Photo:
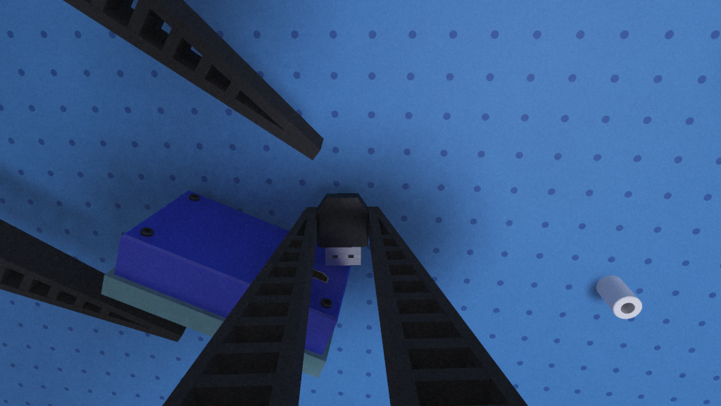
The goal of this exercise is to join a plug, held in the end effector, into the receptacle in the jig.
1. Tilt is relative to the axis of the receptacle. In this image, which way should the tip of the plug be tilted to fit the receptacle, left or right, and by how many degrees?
Left, 21 degrees
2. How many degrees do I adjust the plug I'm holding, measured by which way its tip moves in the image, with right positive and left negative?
-21°
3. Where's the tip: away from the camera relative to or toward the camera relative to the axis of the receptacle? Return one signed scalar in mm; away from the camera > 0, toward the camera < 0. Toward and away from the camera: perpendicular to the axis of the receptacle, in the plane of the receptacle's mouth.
11.3
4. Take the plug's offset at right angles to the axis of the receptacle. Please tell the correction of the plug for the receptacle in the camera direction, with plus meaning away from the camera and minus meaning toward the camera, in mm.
-11.3 mm
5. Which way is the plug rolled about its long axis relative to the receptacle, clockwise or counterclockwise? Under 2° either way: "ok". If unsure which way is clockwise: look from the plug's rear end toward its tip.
counterclockwise
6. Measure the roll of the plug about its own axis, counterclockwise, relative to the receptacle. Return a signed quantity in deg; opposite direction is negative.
9
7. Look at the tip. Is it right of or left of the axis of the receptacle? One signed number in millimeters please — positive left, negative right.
-10.6
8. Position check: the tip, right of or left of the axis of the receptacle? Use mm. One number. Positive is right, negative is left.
10.6
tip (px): x=343, y=262
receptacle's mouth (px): x=309, y=272
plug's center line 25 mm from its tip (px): x=342, y=205
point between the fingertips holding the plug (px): x=342, y=217
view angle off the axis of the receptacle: 56°
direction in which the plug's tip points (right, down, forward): [-0.01, 0.93, 0.38]
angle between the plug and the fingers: 90°
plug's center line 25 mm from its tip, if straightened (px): x=366, y=210
